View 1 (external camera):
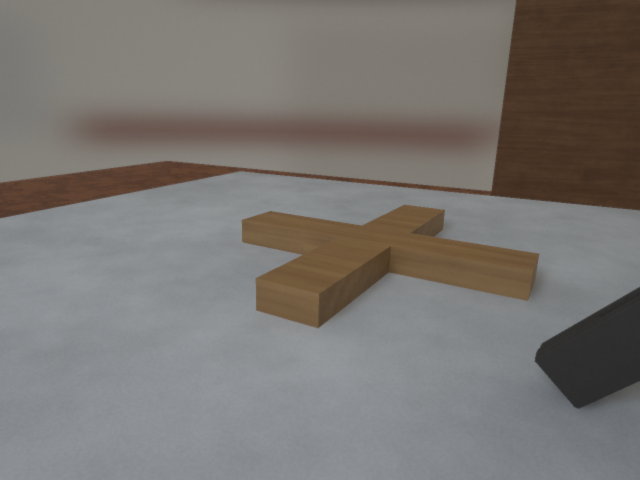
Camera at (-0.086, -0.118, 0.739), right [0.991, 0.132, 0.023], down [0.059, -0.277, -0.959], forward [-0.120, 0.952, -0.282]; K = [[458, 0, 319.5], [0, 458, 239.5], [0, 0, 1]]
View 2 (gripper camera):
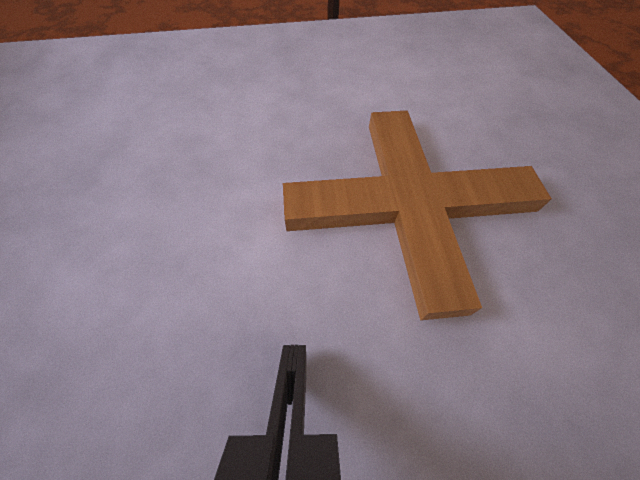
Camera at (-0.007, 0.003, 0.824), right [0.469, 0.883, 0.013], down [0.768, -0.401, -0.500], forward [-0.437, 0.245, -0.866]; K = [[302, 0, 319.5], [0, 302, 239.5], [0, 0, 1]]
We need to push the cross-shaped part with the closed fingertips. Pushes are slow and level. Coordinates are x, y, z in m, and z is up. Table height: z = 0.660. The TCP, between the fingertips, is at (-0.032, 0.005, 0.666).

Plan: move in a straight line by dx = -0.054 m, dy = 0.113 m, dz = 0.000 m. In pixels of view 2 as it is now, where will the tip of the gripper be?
(414, 197)

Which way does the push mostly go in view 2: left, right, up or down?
up

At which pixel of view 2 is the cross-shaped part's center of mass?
(412, 197)

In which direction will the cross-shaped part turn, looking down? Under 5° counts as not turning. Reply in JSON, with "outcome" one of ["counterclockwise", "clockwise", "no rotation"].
{"outcome": "no rotation"}
